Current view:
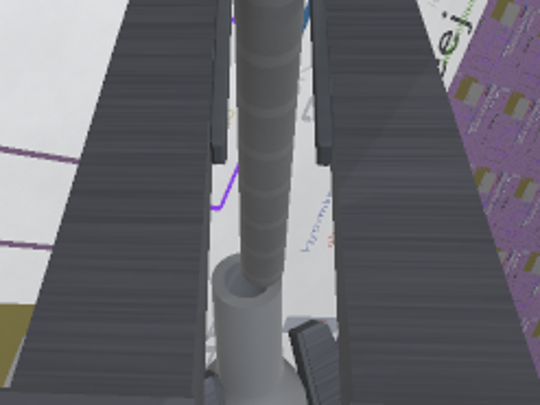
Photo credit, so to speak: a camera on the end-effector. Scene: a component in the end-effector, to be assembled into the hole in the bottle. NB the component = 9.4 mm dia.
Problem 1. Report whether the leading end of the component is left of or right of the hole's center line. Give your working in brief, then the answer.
Tip at (262, 266), hole at (246, 279)
Gap along the axis ≈ 3.7 mm
Pushed straight in, it lands at (262, 277)
Its miss has a component of 16.1 px right
Scale that way ≈ 4.58 px/mm
Offset = 16.1 / 4.58 = 3.5 mm
So: Right

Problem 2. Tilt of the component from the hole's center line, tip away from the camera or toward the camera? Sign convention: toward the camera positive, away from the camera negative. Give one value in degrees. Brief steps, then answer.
If it were straight, the component would be seen about 41° from end-on
It's seen about 21° from end-on
Its tail end leans 41 - 21 = 20° toward the camera, so its tip points away from the camera
So: -20

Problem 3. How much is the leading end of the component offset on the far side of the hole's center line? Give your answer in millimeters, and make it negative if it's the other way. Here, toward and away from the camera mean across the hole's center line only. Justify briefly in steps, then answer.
Tip at (262, 266), hole at (246, 279)
Gap along the axis ≈ 3.7 mm
Pushed straight in, it lands at (262, 277)
Its miss has a component of 1.3 px away from the camera
Scale that way ≈ 3.64 px/mm
Offset = 1.3 / 3.64 = 0.4 mm
So: 0.4

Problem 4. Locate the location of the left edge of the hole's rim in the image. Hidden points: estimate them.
(223, 279)

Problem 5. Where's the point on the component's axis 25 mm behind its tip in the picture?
(263, 218)

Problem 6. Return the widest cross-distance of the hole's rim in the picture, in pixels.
46 px

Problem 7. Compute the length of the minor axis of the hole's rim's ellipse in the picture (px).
37 px

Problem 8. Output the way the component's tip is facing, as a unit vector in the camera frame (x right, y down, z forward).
[0.05, 0.60, 0.80]
